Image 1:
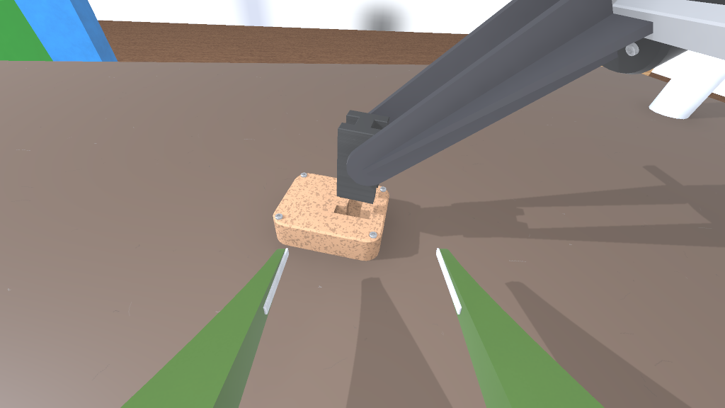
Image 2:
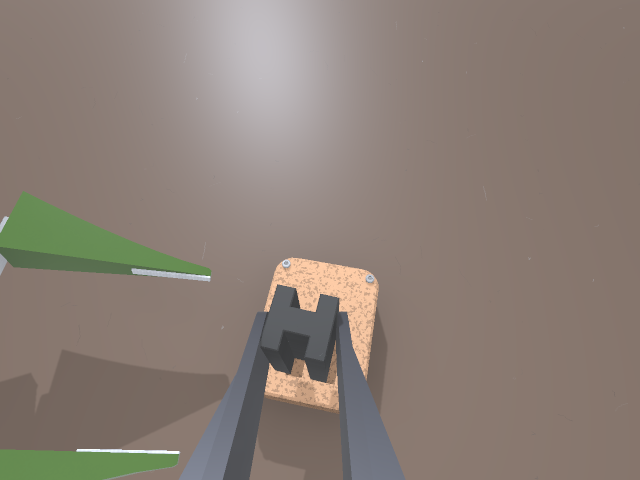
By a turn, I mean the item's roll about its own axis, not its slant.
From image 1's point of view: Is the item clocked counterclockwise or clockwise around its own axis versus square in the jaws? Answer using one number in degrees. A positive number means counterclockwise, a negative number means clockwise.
-13.5
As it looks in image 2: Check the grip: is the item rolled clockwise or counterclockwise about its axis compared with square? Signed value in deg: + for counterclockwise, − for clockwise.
-13.5
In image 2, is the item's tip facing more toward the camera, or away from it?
Away
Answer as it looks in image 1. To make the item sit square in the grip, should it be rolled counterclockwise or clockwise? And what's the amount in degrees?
13.5 degrees counterclockwise
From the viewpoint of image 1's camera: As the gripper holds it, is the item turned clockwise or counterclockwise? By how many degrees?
13.5 degrees clockwise
